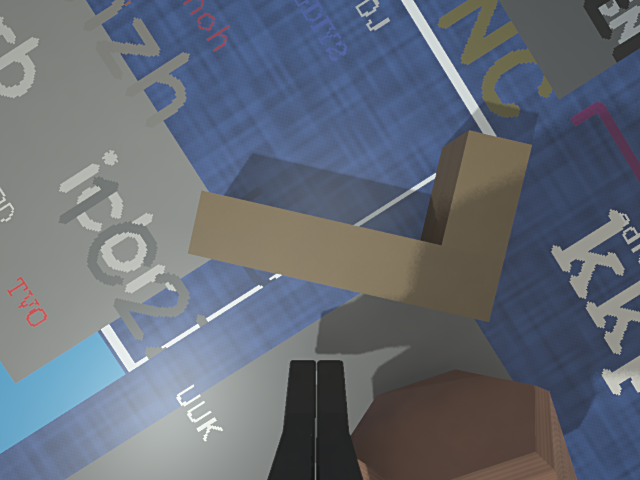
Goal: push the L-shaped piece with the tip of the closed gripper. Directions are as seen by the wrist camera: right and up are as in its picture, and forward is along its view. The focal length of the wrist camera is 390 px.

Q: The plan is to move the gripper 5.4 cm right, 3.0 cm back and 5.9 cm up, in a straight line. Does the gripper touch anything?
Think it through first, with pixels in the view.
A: Path of the gripper's tip: (316, 376) to (541, 174)
Height above the table: 1.8 cm to 4.6 cm
Nothing is in the way.
Answer: No

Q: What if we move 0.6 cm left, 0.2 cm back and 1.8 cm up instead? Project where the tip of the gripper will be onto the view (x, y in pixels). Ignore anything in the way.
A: (298, 320)
